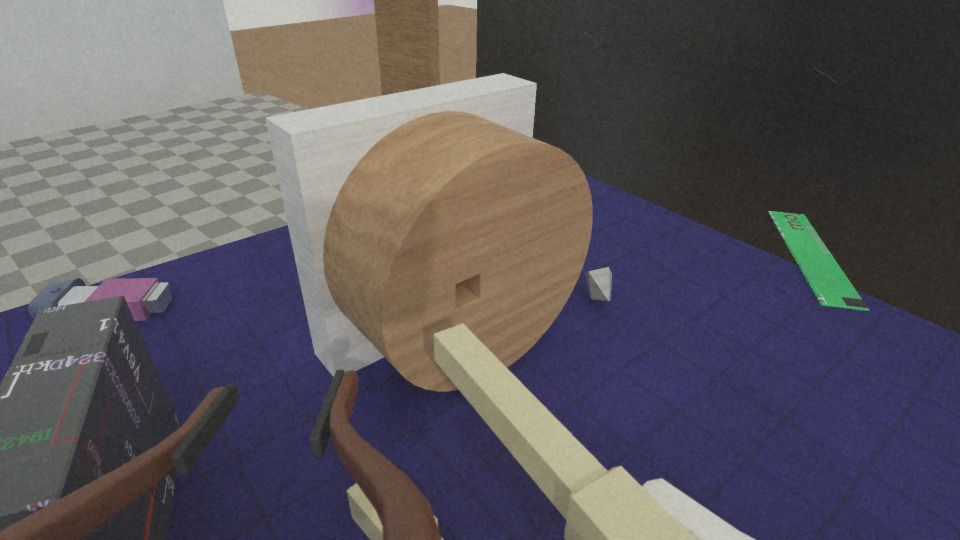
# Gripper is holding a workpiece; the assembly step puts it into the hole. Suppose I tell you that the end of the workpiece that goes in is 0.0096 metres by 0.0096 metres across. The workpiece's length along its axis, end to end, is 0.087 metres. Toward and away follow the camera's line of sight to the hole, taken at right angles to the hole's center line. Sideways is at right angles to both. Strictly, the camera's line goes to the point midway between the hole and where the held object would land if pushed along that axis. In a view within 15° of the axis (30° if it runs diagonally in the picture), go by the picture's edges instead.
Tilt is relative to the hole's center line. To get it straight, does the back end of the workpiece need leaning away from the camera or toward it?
Away from the camera

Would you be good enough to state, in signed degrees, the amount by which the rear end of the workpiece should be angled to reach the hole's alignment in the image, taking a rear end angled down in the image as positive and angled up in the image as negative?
-4°

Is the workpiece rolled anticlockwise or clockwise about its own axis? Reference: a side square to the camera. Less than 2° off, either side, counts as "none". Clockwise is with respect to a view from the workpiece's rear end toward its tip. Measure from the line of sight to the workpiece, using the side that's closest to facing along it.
Clockwise

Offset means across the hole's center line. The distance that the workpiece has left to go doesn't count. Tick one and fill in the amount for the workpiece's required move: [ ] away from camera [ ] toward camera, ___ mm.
Away from camera, 13 mm

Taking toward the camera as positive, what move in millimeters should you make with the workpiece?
-13 mm

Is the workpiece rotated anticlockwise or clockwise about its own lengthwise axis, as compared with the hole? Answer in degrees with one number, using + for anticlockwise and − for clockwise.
-1

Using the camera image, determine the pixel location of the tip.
[448, 341]

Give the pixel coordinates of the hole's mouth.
[468, 291]

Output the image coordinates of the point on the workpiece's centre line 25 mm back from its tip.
[495, 394]

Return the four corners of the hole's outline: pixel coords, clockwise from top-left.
[455, 284], [480, 273], [480, 298], [455, 310]

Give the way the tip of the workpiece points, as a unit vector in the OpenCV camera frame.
[-0.53, -0.44, 0.72]

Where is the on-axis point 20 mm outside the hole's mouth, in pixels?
[508, 322]

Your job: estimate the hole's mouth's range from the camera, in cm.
17.4 cm

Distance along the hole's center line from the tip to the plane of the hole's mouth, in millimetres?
16 mm

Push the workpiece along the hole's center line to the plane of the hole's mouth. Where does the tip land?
[417, 314]

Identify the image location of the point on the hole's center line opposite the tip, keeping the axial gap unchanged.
[500, 315]
